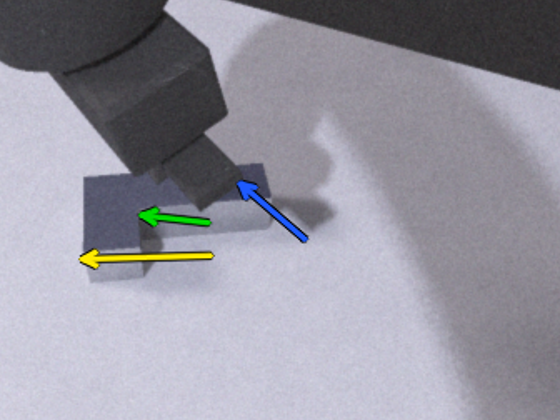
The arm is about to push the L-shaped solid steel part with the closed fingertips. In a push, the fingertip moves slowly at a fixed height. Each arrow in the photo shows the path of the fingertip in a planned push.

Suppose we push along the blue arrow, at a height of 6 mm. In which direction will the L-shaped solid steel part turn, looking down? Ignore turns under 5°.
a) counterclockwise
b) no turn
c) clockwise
a
